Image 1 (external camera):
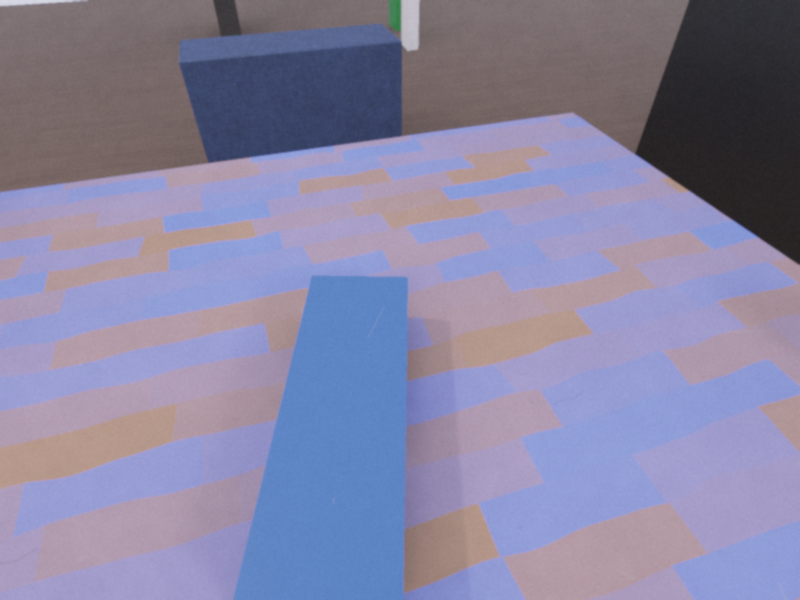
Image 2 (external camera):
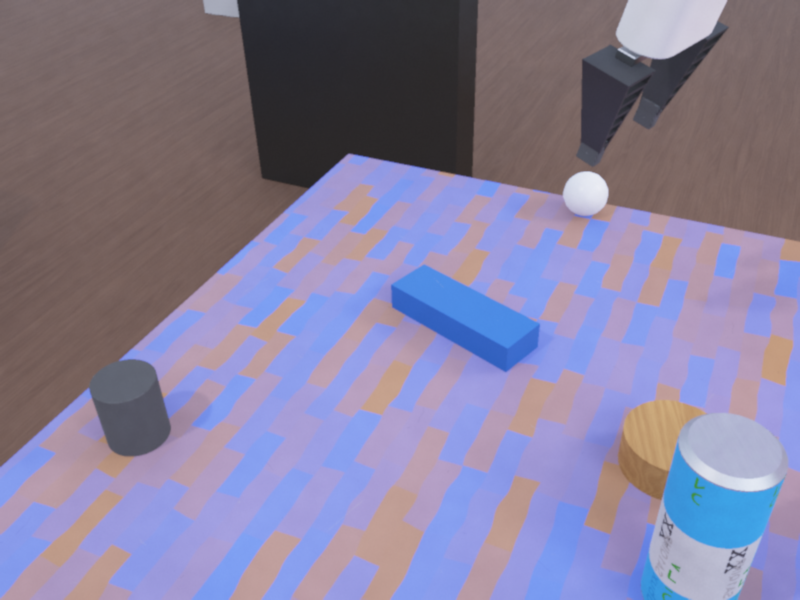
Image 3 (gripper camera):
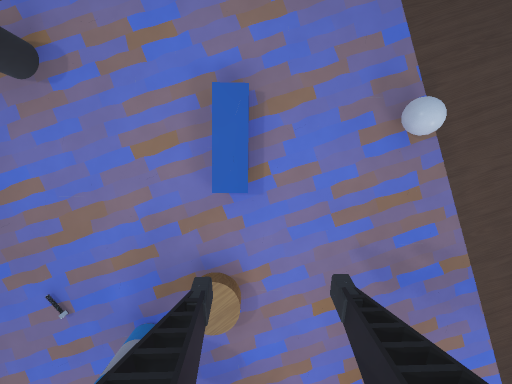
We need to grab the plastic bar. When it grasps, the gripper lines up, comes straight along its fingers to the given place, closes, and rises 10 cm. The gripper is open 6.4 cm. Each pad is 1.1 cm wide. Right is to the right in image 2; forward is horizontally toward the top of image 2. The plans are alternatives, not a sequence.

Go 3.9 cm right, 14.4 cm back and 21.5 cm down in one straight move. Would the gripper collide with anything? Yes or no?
Yes

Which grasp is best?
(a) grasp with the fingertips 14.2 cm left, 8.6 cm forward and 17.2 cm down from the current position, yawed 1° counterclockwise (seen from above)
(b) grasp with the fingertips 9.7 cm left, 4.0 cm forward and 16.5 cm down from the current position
(a)

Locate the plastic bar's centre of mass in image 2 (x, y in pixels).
(462, 315)

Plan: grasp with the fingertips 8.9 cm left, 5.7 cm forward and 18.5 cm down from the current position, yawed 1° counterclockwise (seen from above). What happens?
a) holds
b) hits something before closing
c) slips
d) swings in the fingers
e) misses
b

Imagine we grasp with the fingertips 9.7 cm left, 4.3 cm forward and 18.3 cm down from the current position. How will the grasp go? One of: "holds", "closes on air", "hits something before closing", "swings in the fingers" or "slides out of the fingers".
holds

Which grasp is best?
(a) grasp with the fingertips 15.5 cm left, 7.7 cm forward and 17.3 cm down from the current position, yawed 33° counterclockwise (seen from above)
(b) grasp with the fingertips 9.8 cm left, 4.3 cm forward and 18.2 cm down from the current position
(b)

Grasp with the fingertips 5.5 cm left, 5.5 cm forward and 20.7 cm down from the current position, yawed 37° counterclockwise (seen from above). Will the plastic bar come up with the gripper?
No

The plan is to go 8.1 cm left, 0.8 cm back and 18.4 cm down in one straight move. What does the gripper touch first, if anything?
The plastic bar

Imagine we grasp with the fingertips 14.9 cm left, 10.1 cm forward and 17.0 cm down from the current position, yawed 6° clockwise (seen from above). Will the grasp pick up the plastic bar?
No

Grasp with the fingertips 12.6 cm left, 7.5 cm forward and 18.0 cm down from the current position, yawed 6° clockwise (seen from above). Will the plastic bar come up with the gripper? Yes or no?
Yes

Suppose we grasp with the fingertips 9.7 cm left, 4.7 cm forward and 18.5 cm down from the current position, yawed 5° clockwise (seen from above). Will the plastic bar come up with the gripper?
Yes.

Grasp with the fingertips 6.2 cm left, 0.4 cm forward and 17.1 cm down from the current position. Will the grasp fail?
No

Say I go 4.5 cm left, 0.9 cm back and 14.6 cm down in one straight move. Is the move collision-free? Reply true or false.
true

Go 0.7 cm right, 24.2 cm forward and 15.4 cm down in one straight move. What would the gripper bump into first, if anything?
Nothing

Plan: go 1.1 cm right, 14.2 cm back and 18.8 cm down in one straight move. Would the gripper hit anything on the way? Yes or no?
Yes
